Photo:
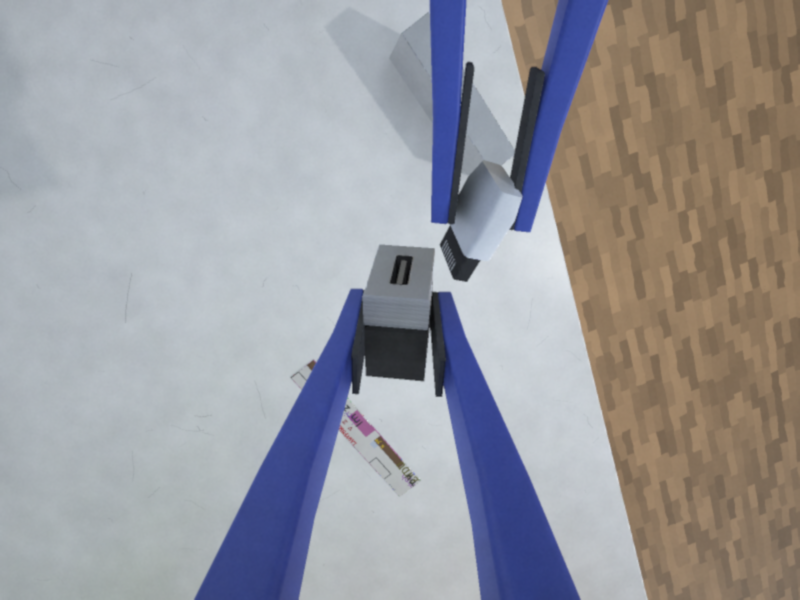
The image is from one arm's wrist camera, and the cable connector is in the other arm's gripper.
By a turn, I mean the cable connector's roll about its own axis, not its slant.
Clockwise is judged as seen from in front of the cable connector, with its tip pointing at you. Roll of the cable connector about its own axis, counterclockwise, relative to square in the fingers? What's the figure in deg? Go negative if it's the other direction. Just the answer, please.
-19

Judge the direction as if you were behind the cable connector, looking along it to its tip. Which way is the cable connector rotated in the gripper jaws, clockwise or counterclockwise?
counterclockwise

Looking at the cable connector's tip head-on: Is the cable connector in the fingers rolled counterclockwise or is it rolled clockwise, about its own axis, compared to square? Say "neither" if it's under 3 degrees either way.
clockwise

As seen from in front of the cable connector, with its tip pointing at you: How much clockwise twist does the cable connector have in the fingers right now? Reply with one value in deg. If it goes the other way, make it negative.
+19
